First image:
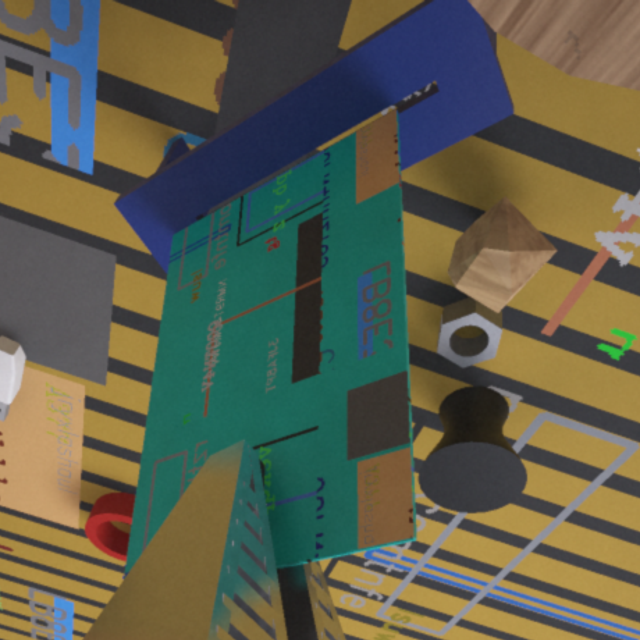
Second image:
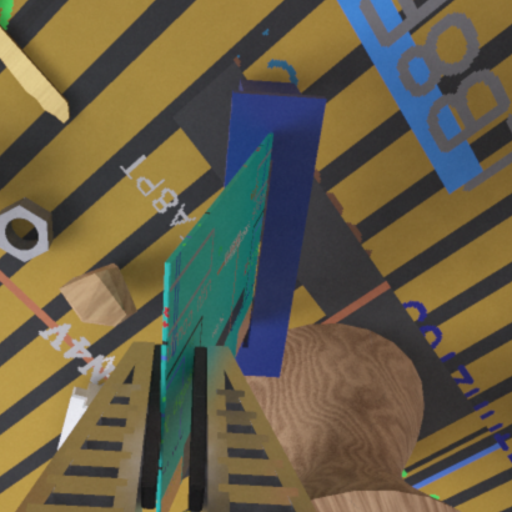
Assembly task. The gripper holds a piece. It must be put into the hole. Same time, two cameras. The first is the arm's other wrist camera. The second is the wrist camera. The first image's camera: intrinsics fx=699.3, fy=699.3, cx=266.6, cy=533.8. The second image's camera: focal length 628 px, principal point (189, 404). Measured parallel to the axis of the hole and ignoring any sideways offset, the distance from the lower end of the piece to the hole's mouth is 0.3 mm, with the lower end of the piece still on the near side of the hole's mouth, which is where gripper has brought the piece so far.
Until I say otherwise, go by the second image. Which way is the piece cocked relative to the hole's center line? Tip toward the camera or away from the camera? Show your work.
Tip at (258, 237)
50 mm back along its center line: (214, 320)
If it were straight, that would be at (276, 327)
The difference has a component of 15.0 px toward the camera
At about 4.26 px/mm, that's 15.0 / 4.26 = 3.5 mm
Its rear end leans asin(3.5 / 50) = 4° that way, so its tip points away from the camera
Answer: Away
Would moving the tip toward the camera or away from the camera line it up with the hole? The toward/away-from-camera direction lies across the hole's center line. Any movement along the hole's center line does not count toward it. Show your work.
The second image: tip at (258, 237), hole at (256, 262)
The first image: tip at (274, 179), hole at (304, 160)
Let g be the gap along the axis, d the offset away from the second image's camera, and s the offset to the right in the second image
s ≈ 1.9 mm
In the second image it looks -6.3 mm out along the axis: 0.4 g + 0.92 d - 0.01 s = -6.3
In the first image it looks 5.2 mm out along the axis: 0.44 g - 0.82 d - 0.36 s = 5.2
Solving: g = 0.4 mm, d = -7.0 mm
Answer: Away
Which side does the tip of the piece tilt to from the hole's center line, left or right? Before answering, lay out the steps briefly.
Tip at (258, 237)
50 mm back along its center line: (214, 320)
If it were straight, that would be at (276, 327)
The difference has a component of 59.2 px left
At about 4.85 px/mm, that's 59.2 / 4.85 = 12.2 mm
Its rear end leans asin(12.2 / 50) = 14° that way, so its tip points right
Answer: Right
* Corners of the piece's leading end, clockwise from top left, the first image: (177, 231), (389, 112), (391, 115), (180, 234)
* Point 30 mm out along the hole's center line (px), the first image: (276, 243)
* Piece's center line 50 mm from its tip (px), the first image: (261, 380)
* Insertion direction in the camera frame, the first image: [0.19, -0.79, 0.59]
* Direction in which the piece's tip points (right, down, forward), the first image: [0.05, -0.91, 0.41]
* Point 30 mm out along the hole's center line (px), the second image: (264, 312)
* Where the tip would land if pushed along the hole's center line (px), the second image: (258, 237)
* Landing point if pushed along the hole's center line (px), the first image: (274, 178)
